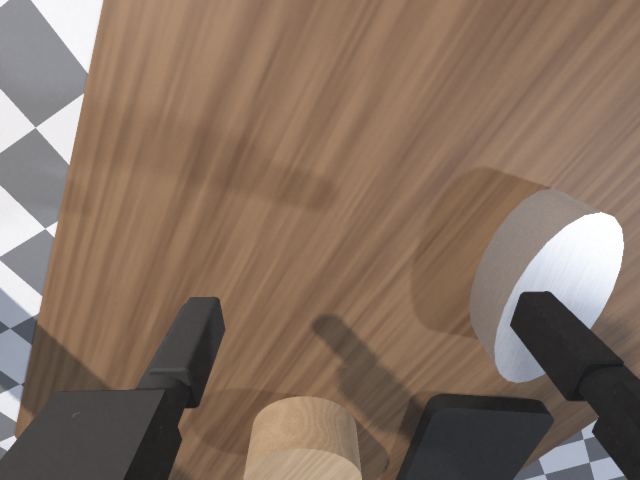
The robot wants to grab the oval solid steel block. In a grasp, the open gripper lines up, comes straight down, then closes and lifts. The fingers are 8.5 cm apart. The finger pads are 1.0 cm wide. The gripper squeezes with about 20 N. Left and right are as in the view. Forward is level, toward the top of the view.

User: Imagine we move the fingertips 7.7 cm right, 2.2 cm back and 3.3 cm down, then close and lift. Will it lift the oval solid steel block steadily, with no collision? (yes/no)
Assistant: yes
